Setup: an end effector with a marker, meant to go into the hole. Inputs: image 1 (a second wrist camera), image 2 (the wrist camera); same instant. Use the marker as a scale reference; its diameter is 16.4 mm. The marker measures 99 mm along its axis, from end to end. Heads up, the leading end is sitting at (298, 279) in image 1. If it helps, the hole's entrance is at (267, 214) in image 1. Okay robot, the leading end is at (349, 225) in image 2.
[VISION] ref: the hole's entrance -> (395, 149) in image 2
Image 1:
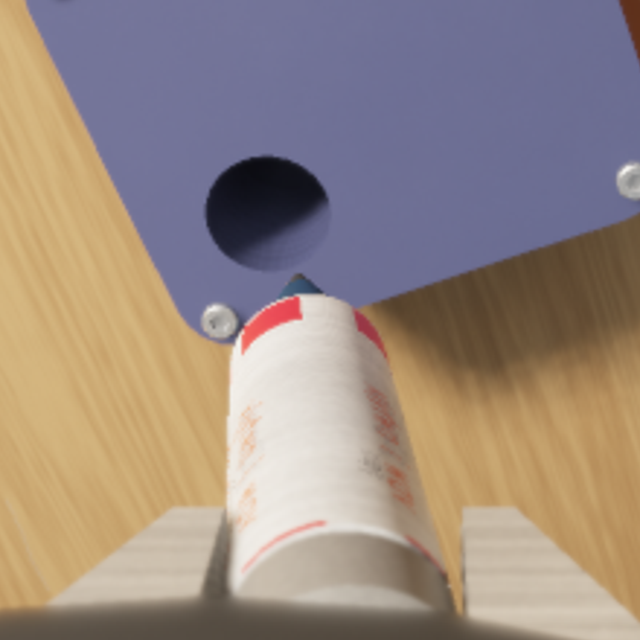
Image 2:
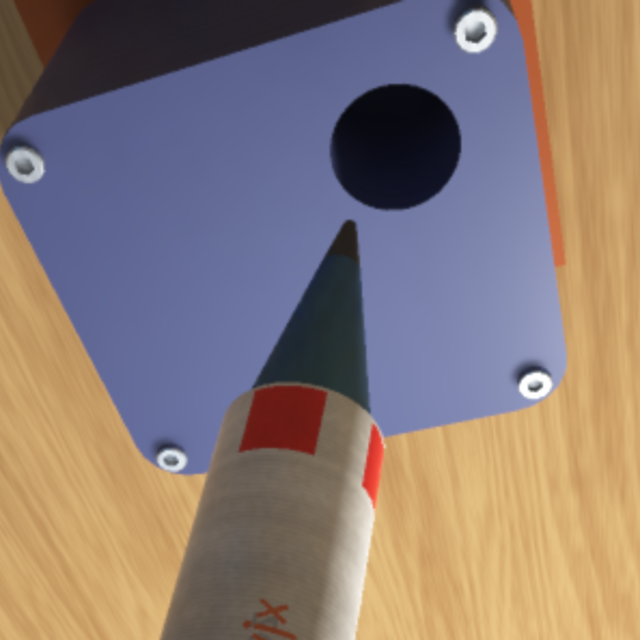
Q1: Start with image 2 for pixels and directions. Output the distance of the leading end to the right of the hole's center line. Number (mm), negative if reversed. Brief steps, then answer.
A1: Leading end at (349, 225), hole at (395, 149)
Gap along the axis ≈ 21.5 mm
Pushed straight in, it lands at (351, 148)
Its miss has a component of 44.1 px to the left
Scale that way ≈ 7.44 px/mm
Offset = 44.1 / 7.44 = 5.9 mm
Final answer: -5.9
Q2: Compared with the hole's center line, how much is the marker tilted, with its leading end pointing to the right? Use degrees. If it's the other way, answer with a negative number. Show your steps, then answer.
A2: Leading end at (349, 225)
50 mm back along its center line: (274, 566)
If it were straight, that would be at (345, 512)
The difference has a component of 77.3 px to the left
At about 11.38 px/mm, that's 77.3 / 11.38 = 6.8 mm
Its back end leans asin(6.8 / 50) = 8° that way, so its leading end points to the right
Final answer: 8
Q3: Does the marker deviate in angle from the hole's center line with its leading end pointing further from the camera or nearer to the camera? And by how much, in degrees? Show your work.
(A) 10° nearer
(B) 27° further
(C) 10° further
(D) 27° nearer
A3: If it were straight, the marker would be seen about 28° from end-on
It's seen about 38° from end-on
Its back end leans 38 - 28 = 10° further from the camera, so its leading end points nearer to the camera
Final answer: A
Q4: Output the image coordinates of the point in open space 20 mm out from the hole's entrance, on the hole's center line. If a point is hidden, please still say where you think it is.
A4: (399, 221)
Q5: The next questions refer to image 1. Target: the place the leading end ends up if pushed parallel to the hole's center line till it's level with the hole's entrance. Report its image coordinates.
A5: (310, 212)
